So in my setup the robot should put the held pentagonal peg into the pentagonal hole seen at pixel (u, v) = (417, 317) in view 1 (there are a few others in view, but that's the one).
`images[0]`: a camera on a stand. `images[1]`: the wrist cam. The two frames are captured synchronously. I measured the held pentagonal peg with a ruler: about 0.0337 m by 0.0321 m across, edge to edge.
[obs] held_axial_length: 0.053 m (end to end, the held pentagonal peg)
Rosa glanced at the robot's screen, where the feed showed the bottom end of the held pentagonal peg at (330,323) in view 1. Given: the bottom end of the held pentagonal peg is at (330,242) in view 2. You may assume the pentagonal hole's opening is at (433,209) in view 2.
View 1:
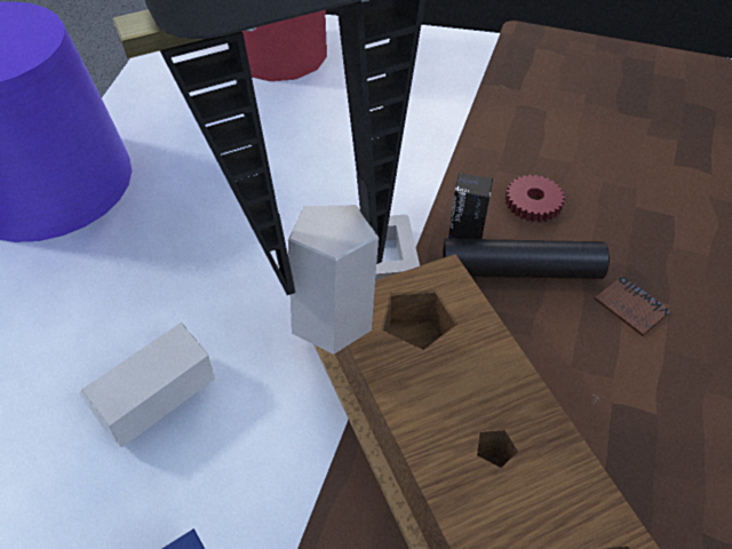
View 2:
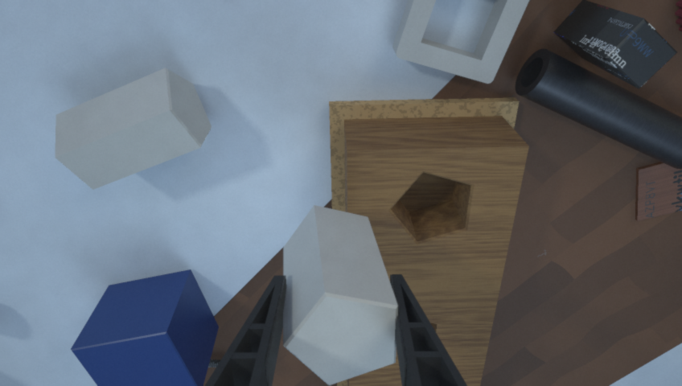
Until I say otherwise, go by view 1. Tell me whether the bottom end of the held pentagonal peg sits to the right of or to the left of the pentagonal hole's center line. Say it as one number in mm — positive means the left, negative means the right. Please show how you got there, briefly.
Tip at (330,323), pentagonal hole at (417,317)
Gap along the axis ≈ 20.1 mm
Pushed straight in, it lands at (332,349)
Its miss has a component of 84.6 px to the left
Scale that way ≈ 2.18 px/mm
Offset = 84.6 / 2.18 = 38.8 mm
So: 38.8
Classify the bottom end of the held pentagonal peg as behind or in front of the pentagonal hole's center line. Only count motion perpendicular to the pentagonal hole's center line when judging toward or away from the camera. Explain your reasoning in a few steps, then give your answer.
View 1: tip at (330,323), pentagonal hole at (417,317)
View 2: tip at (330,242), pentagonal hole at (433,209)
Let g be the gap along the axis, d the offset away from view 1's camera, and s the offset to the right in view 1
s ≈ -38.8 mm
In view 1 it looks -6.6 mm out along the axis: 0.6 g + 0.8 d + 0.08 s = -6.6
In view 2 it looks -1.0 mm out along the axis: 0.56 g - 0.56 d + 0.6 s = -1.0
Solving: g = 20.2 mm, d = -19.5 mm
So: in front
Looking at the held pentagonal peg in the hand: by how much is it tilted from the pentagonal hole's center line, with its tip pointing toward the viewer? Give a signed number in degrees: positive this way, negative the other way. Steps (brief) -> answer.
Tip at (330,323)
50 mm back along its center line: (332,234)
If it were straight, that would be at (326,244)
The difference has a component of 11.0 px away from the viewer
At about 1.95 px/mm, that's 11.0 / 1.95 = 5.6 mm
Its rear end leans asin(5.6 / 50) = 6° that way, so its tip points toward the viewer
So: 6
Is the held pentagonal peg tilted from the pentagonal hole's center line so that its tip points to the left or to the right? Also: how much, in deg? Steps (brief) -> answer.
Tip at (330,323)
50 mm back along its center line: (332,234)
If it were straight, that would be at (326,244)
The difference has a component of 5.1 px to the right
At about 2.65 px/mm, that's 5.1 / 2.65 = 1.9 mm
Its rear end leans asin(1.9 / 50) = 2° that way, so its tip points to the left
So: 2° left
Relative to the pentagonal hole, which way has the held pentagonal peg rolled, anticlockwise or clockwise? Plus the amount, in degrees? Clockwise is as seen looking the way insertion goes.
0°
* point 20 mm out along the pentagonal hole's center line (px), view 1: (420,290)
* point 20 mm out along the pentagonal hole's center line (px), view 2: (444,237)
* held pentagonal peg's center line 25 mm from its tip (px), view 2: (336,281)
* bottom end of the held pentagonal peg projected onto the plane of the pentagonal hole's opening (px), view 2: (329,214)
